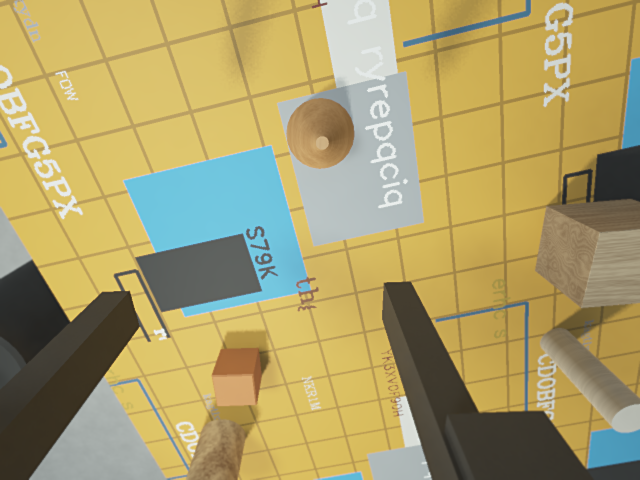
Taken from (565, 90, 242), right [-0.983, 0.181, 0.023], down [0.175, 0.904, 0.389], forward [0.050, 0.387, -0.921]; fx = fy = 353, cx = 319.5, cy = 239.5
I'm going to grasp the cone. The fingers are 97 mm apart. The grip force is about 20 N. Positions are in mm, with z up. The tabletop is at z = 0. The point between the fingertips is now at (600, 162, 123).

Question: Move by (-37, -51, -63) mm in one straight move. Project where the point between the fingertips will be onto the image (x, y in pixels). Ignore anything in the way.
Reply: (323, 135)

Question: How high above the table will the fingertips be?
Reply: 61 mm

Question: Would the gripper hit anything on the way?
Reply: No.
